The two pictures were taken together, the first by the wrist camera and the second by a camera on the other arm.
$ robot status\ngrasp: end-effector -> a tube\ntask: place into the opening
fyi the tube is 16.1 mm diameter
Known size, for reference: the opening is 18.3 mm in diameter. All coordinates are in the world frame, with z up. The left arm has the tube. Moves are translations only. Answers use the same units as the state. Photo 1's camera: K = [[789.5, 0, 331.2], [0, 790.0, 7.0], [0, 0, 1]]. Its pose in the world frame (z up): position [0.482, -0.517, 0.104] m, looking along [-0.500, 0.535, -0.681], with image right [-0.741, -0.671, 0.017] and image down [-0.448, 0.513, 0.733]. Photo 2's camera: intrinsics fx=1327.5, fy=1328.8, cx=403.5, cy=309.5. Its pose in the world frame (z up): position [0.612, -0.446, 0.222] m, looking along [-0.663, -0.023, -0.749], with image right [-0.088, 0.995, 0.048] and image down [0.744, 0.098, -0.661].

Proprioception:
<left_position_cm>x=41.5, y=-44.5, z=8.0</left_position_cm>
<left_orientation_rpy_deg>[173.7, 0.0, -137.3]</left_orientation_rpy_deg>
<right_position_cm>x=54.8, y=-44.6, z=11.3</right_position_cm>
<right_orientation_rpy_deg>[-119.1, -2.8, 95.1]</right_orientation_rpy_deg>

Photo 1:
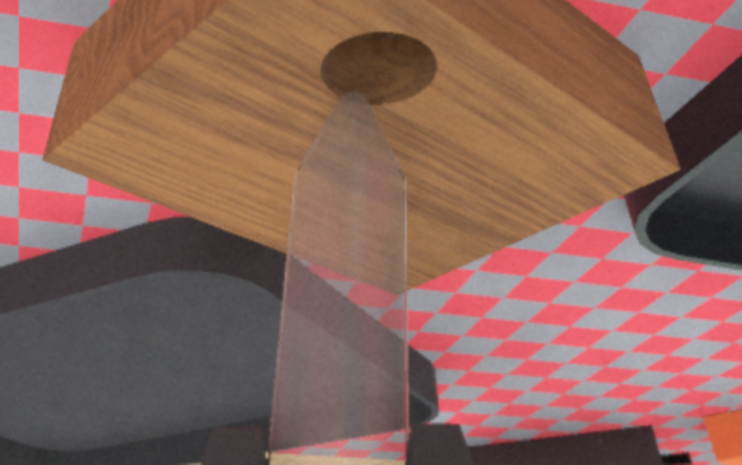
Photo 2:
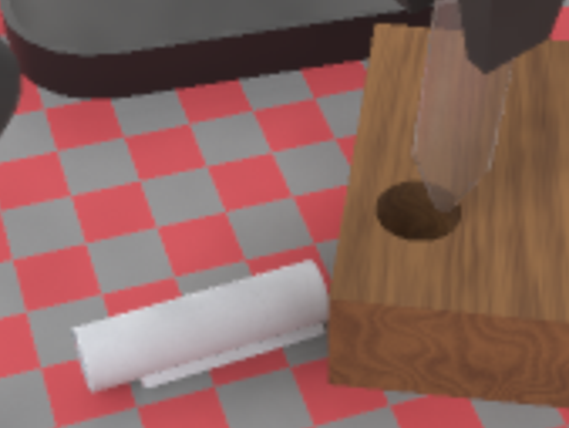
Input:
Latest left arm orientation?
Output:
[173.7, 0.0, -137.3]

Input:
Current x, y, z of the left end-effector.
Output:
x=41.5, y=-44.5, z=8.0

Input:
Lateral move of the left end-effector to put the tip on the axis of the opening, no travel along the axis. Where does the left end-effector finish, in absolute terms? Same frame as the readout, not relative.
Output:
x=41.4, y=-45.0, z=8.0
